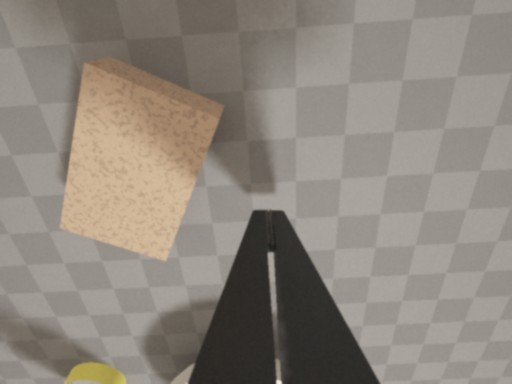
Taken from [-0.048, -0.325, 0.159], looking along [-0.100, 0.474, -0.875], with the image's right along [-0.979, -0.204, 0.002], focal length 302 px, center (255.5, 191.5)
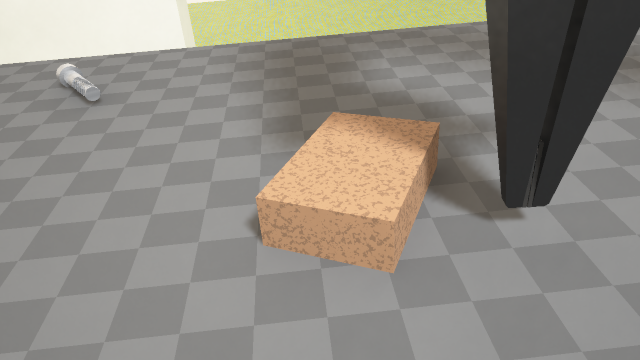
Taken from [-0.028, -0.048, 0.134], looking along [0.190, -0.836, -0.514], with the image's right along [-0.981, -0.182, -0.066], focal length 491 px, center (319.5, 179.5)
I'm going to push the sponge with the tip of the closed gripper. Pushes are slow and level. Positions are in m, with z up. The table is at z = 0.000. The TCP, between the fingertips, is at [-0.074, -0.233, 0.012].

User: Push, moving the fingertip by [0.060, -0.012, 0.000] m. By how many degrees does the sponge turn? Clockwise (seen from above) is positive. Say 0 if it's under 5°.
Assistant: 0

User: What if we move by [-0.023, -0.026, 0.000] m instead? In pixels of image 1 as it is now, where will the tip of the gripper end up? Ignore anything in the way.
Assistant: [319, 181]
